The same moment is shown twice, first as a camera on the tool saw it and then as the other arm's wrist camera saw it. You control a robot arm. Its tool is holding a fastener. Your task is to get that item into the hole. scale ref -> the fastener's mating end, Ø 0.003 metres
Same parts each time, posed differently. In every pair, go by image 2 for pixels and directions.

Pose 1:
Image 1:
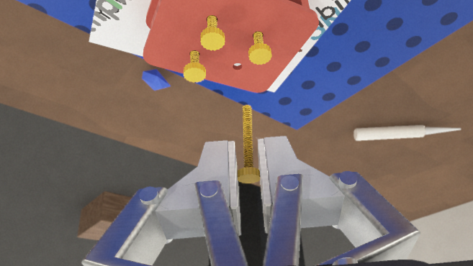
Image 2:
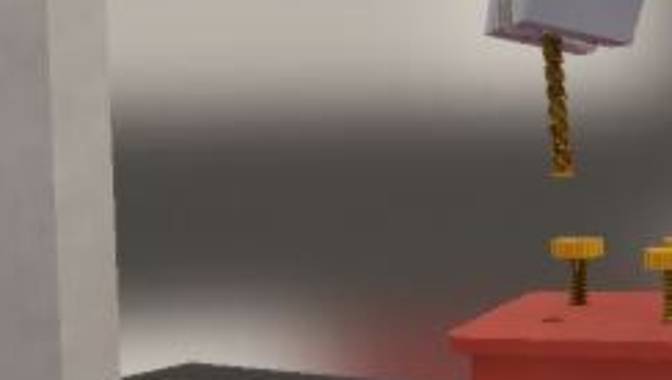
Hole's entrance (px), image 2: (553,320)
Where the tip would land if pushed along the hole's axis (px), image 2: (567,321)

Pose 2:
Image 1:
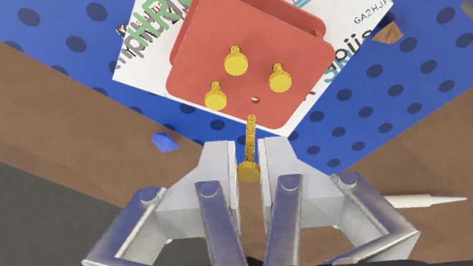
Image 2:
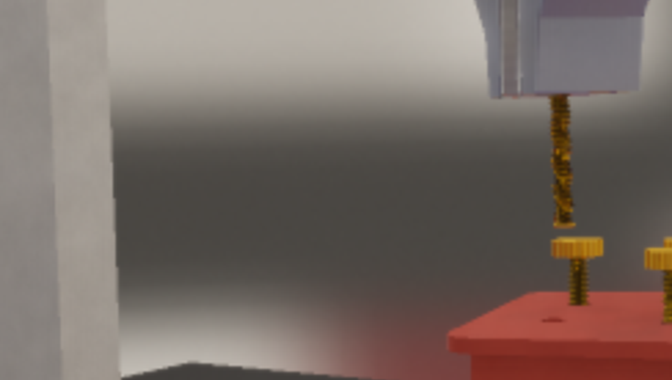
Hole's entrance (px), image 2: (553,320)
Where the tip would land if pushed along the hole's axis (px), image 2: (566,317)

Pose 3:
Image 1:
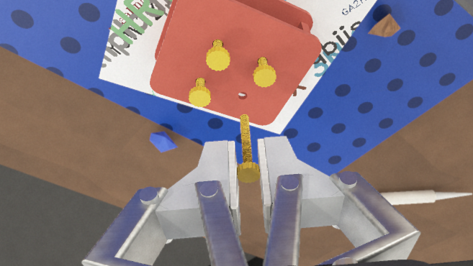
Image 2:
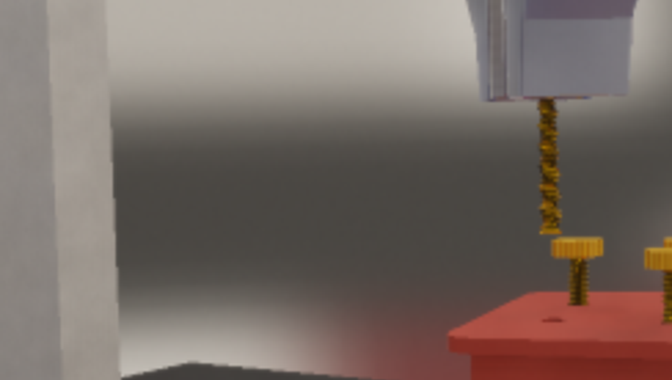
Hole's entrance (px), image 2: (553,320)
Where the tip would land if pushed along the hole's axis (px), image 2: (553,320)

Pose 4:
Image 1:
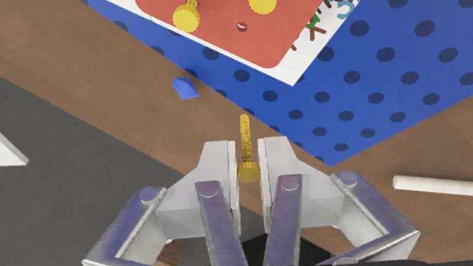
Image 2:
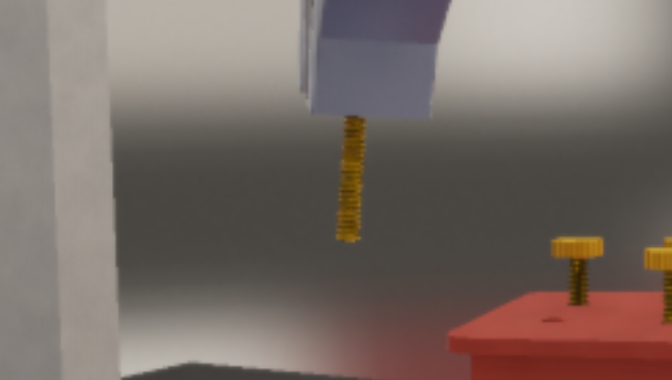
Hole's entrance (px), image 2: (553,320)
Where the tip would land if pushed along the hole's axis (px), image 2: (350,331)

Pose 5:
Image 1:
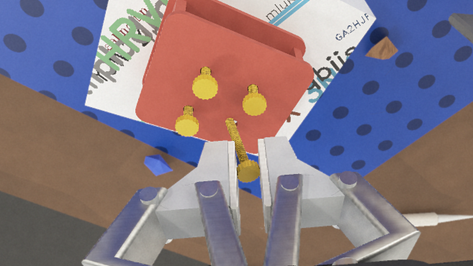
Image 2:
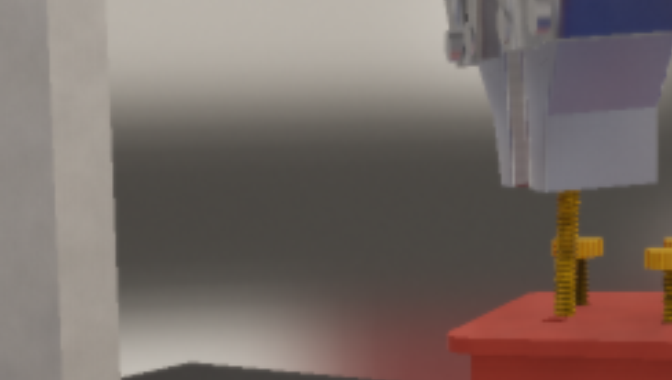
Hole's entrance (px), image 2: (553,320)
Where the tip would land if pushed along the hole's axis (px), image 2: (564,318)
